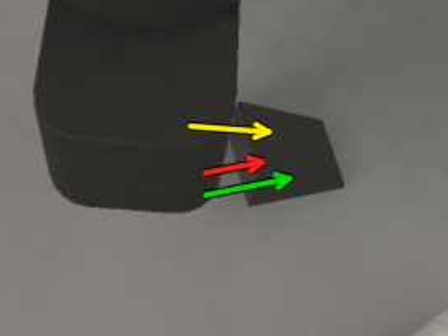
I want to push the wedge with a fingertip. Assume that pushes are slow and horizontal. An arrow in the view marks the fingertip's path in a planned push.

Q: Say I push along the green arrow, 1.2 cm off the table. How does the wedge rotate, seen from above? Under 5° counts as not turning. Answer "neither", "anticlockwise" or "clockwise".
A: anticlockwise
